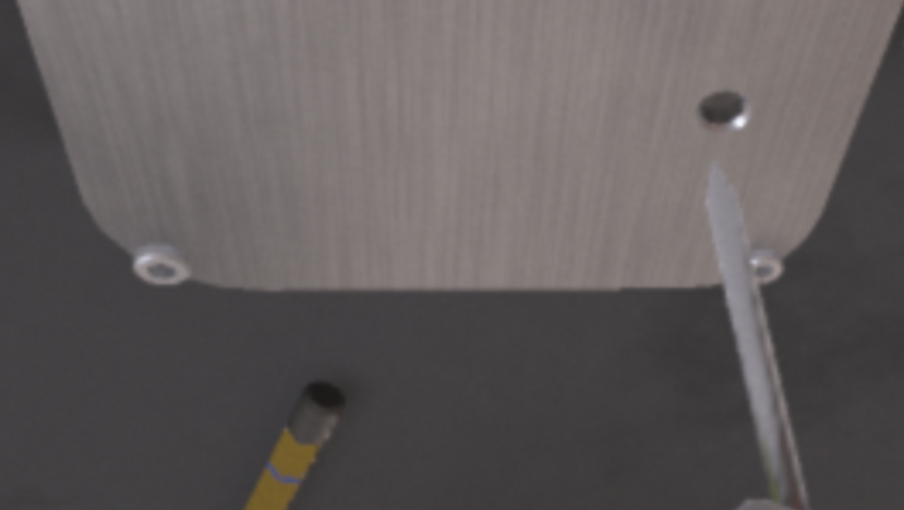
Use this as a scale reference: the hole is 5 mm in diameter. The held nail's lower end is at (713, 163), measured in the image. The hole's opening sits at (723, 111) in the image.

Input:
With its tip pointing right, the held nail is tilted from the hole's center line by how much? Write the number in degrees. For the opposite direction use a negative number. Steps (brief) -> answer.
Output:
Tip at (713, 163)
30 mm back along its center line: (768, 408)
If it were straight, that would be at (770, 409)
The difference has a component of 2.1 px left
At about 10.62 px/mm, that's 2.1 / 10.62 = 0.2 mm
Its back end leans asin(0.2 / 30) = 0° that way
Answer: 0

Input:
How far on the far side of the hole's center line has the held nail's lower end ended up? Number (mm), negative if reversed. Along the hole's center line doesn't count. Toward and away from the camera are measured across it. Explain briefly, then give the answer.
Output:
Tip at (713, 163), hole at (723, 111)
Gap along the axis ≈ 8.7 mm
Pushed straight in, it lands at (699, 99)
Its miss has a component of 16.7 px to the near side
Scale that way ≈ 6.65 px/mm
Offset = 16.7 / 6.65 = 2.5 mm
Answer: -2.5

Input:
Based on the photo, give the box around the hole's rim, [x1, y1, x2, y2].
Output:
[700, 95, 746, 128]

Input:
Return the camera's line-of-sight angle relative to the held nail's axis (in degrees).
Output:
49

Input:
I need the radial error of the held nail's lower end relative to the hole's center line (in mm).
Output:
3.4
